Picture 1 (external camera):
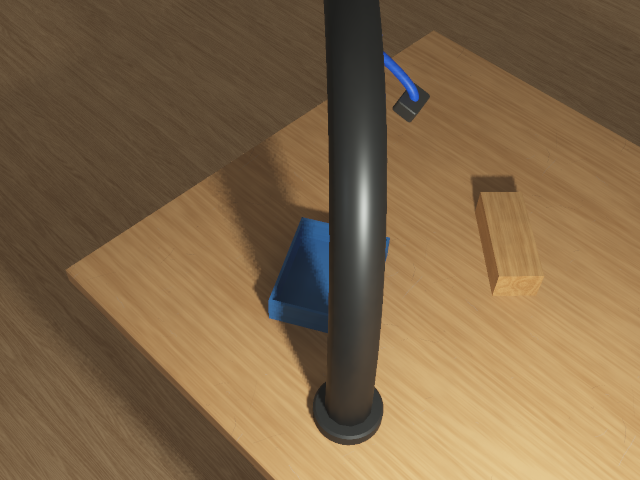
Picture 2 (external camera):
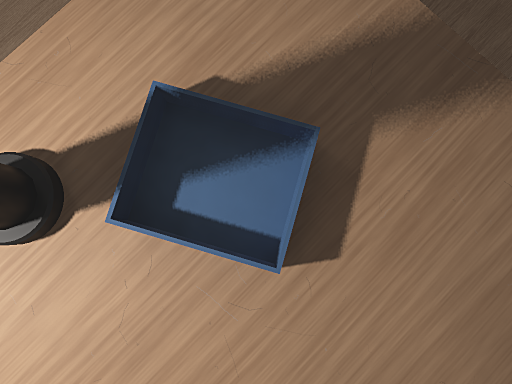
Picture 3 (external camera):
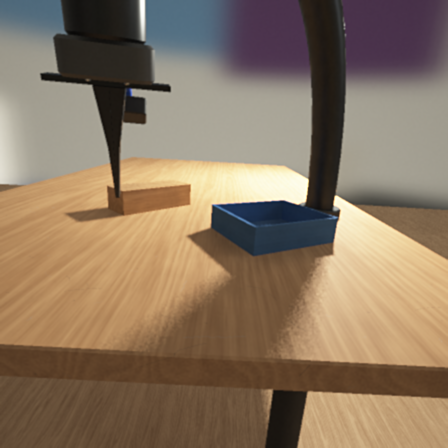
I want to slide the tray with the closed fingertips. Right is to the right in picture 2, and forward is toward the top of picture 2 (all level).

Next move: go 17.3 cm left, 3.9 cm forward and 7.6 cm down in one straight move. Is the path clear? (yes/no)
no
